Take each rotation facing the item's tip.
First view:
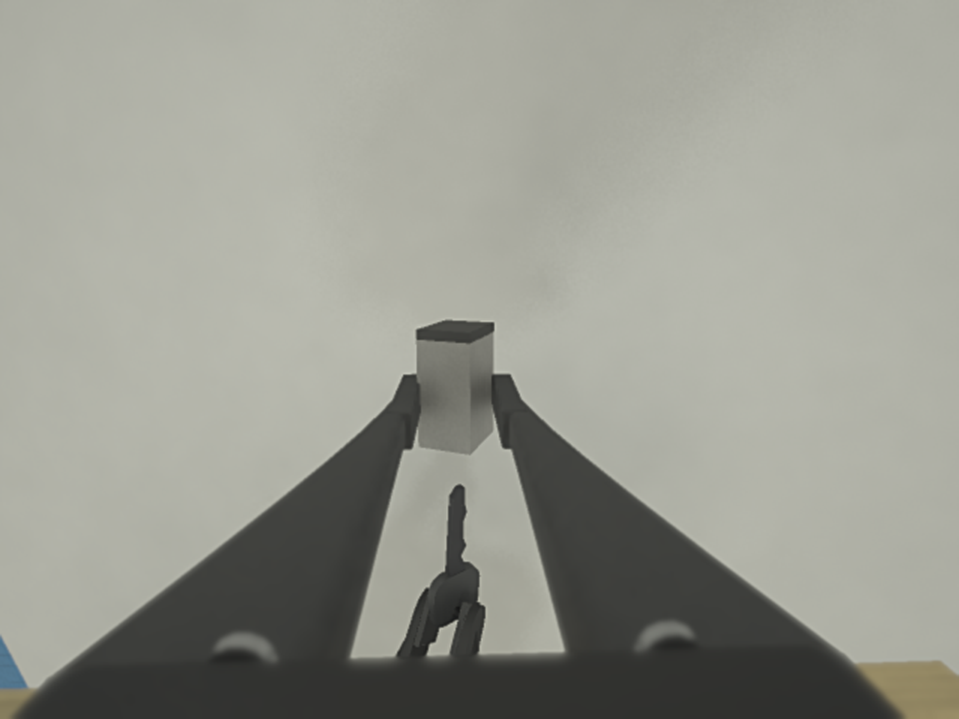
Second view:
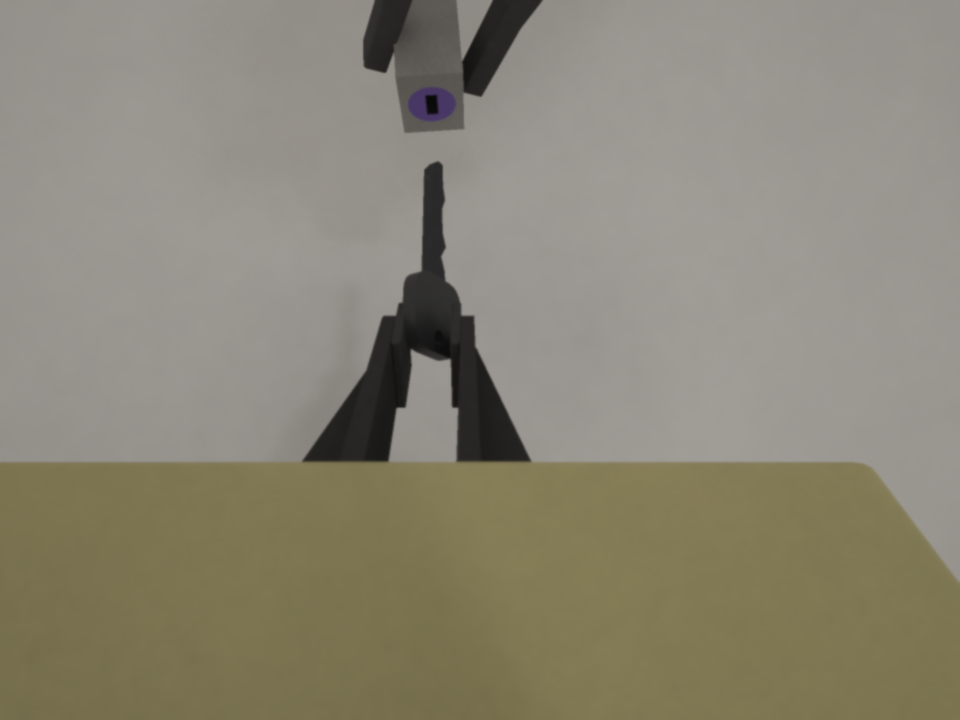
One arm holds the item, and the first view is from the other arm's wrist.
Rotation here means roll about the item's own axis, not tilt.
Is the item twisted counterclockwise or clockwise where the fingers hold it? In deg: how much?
31° clockwise
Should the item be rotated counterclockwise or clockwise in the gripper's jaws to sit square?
Counterclockwise
